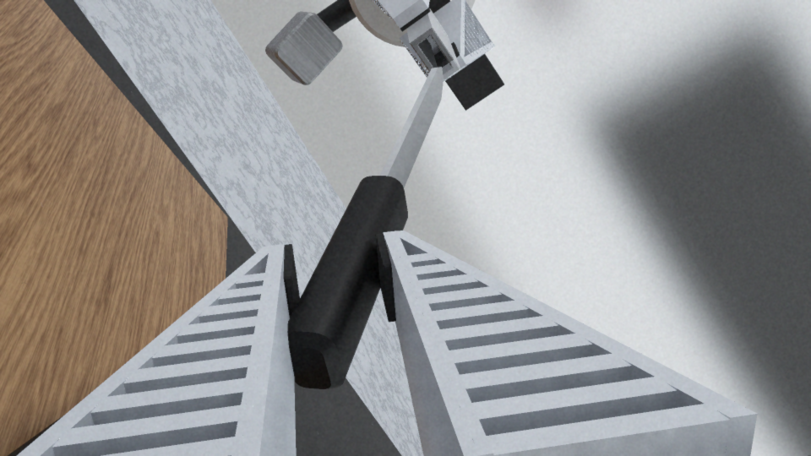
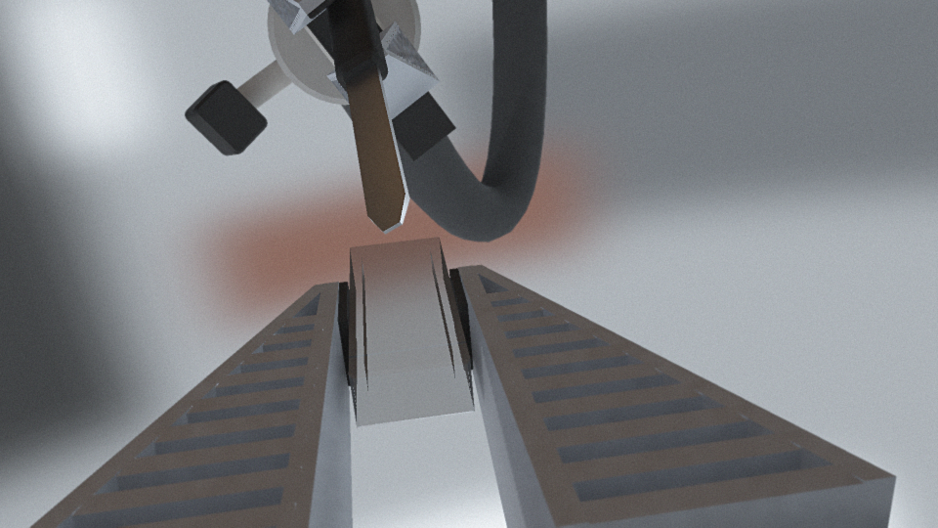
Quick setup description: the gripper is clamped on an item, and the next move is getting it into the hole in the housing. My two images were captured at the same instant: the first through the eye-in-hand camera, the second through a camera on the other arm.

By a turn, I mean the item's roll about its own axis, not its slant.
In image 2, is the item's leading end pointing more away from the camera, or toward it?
toward
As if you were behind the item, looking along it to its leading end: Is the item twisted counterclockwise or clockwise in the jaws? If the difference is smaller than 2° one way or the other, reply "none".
counterclockwise
